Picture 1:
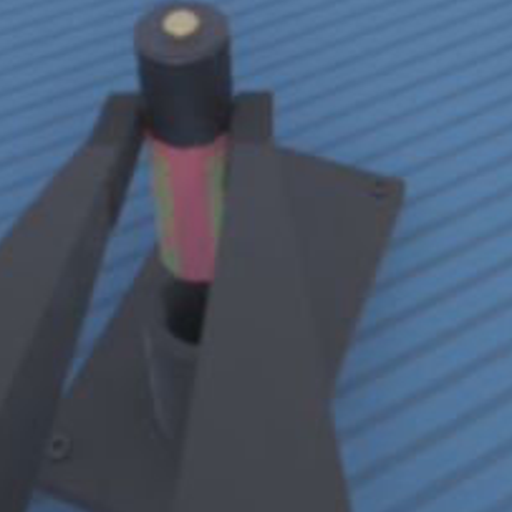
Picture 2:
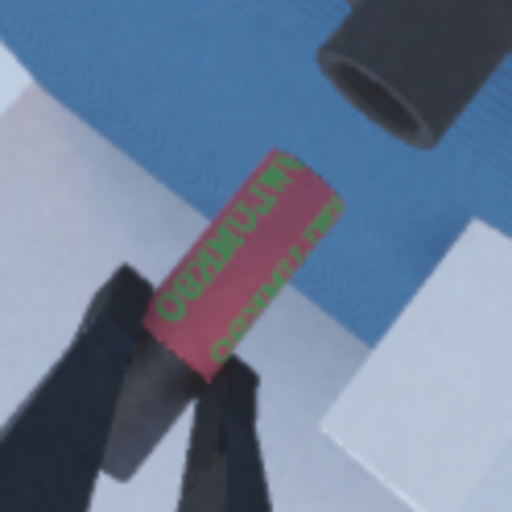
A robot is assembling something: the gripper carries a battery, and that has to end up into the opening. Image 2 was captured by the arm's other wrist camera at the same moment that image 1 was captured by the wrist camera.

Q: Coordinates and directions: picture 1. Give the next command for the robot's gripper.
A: It's lined up and straight, so guide it straight in.
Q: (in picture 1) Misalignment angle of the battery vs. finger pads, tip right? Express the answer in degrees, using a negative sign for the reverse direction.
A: 0.0
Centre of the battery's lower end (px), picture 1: [201, 247]
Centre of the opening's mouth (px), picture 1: [204, 302]
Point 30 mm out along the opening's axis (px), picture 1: [194, 191]
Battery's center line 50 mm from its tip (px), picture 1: [181, 27]
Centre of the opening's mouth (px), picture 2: [374, 100]
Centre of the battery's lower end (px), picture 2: [309, 177]
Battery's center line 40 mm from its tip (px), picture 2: [134, 394]
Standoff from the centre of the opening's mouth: 15.5 mm
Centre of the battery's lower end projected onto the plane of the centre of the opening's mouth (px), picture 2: [372, 99]
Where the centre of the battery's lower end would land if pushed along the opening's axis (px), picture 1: [206, 301]
